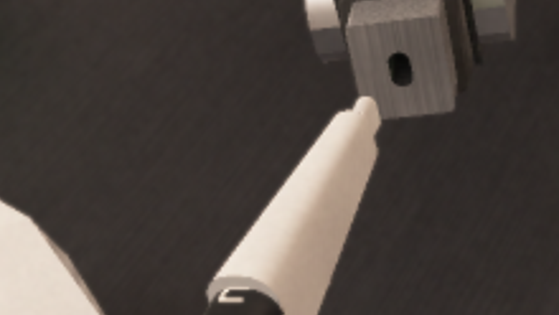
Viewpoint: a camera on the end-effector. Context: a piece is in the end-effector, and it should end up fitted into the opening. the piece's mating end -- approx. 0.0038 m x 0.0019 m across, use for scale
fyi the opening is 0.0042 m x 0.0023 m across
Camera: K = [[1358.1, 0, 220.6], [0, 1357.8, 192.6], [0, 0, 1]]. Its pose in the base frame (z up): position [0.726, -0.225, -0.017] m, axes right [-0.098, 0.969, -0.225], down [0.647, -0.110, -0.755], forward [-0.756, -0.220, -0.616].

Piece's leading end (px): (369, 111)
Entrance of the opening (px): (400, 69)
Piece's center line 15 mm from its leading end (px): (321, 200)
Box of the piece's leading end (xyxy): [358, 95, 380, 127]
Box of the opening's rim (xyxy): [387, 52, 413, 86]
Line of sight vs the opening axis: 31°
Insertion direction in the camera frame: [0.19, -0.58, 0.79]
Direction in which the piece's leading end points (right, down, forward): [0.37, -0.59, 0.72]
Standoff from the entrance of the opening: 9.7 mm
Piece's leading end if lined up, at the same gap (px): (392, 119)
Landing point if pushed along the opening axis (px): (378, 62)
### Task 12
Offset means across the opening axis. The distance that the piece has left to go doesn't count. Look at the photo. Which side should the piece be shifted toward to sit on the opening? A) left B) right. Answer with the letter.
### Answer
B
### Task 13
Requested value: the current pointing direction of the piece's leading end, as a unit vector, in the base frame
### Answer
[-0.96, 0.27, -0.09]
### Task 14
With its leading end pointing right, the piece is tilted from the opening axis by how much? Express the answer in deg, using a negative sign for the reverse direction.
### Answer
11
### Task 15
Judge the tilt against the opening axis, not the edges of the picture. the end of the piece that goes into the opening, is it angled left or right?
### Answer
right
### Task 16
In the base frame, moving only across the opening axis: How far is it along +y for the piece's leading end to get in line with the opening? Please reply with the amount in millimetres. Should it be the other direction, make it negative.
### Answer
2.1
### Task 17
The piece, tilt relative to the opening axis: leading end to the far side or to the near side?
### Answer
Near side
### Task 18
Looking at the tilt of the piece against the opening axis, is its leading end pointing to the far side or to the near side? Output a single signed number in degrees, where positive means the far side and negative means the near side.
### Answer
-4
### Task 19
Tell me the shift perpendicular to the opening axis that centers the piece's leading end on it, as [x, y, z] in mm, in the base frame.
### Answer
[0.3, 2.1, -1.1]
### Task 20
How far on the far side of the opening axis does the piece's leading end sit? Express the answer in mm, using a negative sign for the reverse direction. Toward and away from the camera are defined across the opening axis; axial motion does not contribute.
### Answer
-0.4
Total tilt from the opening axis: 11°
